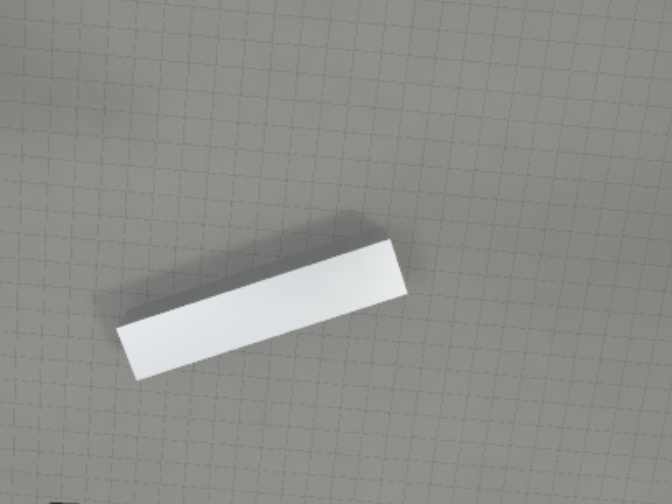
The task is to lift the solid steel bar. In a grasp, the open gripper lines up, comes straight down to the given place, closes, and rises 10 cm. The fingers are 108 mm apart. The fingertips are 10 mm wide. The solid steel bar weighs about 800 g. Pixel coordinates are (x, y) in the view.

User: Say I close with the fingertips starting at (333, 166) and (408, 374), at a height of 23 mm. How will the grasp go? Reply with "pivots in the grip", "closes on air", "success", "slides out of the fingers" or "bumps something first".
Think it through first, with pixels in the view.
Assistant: Way in: clear.
The fingers overlap it by 4 mm from their tips.
Width at the pads: 27 mm
Once gripped, the pads press on it head-on.
Weight: about 800 g
Center of mass: (261, 301), 55 mm horizontally from the middle of where it's gripped
That's more twist than the pads can resist.
Answer: pivots in the grip
